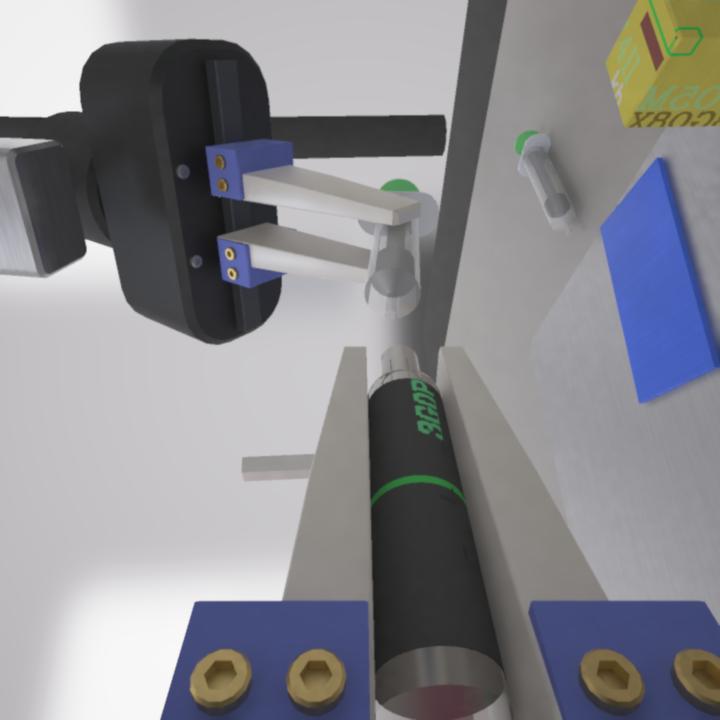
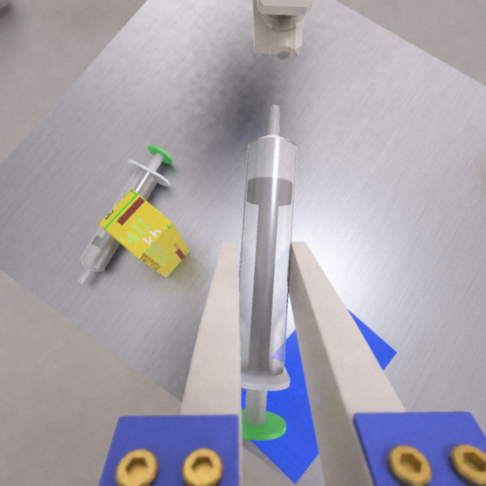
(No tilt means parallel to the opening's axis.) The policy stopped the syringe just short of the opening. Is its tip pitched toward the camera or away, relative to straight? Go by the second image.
Its tip is pitched toward the camera.
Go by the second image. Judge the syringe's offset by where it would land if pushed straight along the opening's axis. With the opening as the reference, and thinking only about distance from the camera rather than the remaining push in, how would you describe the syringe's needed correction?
Further from the camera
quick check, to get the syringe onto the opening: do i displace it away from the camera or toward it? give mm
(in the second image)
away from the camera, 1 mm
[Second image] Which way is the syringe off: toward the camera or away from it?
Toward the camera, 1 mm.
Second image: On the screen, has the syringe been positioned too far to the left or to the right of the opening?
It has been positioned too far to the left.
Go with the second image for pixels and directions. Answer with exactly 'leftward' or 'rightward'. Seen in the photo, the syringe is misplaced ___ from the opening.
leftward
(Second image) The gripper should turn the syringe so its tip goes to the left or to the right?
So the tip goes to the left.
